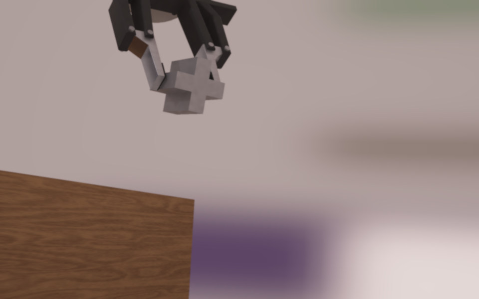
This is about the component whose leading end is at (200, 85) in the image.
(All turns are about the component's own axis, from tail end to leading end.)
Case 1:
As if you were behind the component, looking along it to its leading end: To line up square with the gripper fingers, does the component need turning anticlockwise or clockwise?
Clockwise
